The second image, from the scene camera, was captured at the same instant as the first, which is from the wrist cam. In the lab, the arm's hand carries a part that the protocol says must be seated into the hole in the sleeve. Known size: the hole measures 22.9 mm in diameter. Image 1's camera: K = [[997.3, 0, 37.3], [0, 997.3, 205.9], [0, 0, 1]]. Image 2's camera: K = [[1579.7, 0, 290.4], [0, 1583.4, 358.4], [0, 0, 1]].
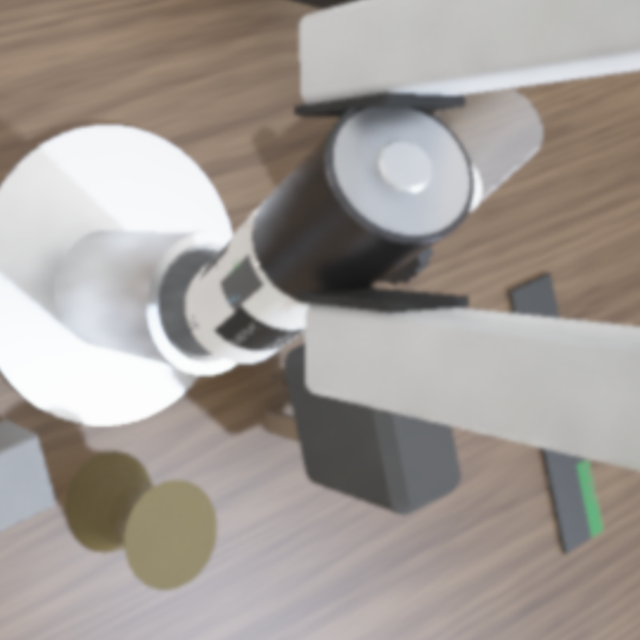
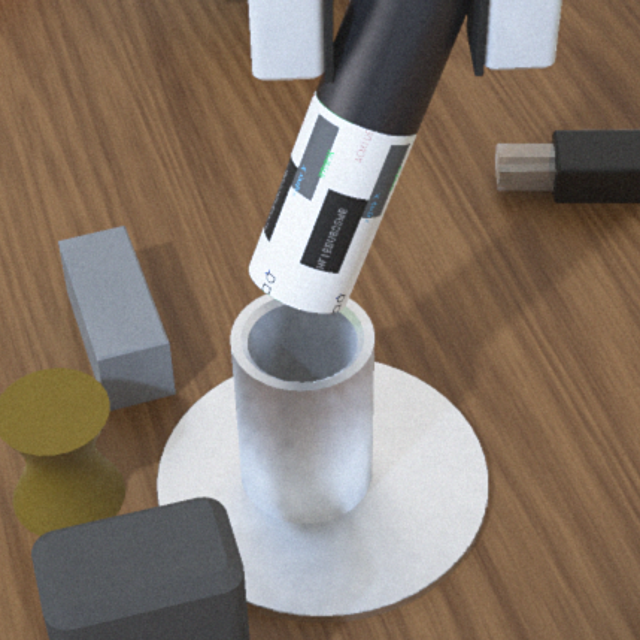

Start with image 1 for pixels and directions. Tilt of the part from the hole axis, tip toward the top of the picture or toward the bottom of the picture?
Down

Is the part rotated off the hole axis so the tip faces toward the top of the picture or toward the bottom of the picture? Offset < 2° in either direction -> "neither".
Down

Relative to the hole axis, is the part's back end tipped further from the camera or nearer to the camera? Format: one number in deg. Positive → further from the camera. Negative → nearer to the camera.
-20

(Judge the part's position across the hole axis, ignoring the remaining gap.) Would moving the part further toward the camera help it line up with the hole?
No

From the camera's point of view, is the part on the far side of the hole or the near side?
The near side
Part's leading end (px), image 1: (236, 311)
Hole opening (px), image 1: (208, 302)
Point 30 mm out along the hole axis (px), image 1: (302, 315)
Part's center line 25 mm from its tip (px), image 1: (281, 272)
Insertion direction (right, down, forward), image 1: [-0.42, 0.01, 0.91]
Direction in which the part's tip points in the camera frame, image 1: [-0.13, 0.37, 0.92]
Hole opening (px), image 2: (302, 337)
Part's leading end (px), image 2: (297, 285)
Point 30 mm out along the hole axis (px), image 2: (299, 229)
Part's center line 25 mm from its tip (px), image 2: (340, 177)
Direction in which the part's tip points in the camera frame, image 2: [-0.33, 0.82, 0.47]
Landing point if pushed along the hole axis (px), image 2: (299, 329)
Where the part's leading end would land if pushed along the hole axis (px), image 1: (200, 306)

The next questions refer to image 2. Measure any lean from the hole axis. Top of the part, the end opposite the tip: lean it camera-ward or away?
Camera-ward

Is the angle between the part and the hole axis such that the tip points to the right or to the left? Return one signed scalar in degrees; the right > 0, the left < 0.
-21

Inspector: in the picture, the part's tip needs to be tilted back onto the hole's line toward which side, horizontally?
Right
